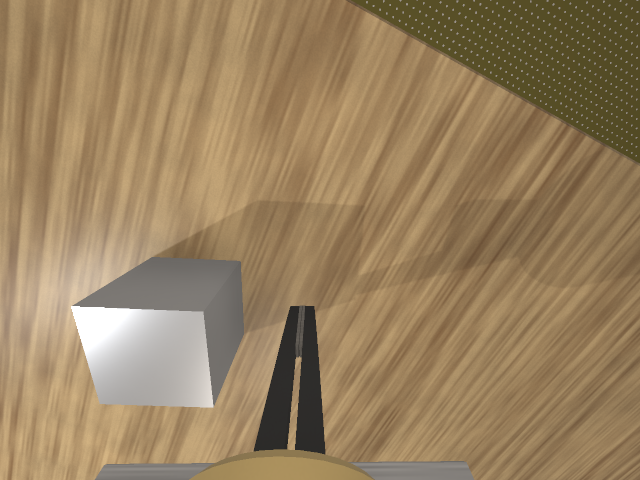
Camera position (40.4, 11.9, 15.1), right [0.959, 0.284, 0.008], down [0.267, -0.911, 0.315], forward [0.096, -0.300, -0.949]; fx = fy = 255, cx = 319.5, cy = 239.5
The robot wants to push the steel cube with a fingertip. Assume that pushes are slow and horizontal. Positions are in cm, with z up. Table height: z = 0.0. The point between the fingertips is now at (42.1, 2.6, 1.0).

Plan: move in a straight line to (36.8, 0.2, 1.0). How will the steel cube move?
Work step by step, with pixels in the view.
The push goes from (302, 310) to (214, 321).
In the view, it goes mostly left.
The center of mass is at (179, 323). Projected to the push's height, it's at (193, 305).
The push's line passes below the center of mass.
Pushing left, below the center of mass, turns it clockwise.
Answer: It slides, and turns clockwise by about 20° (seen from above).
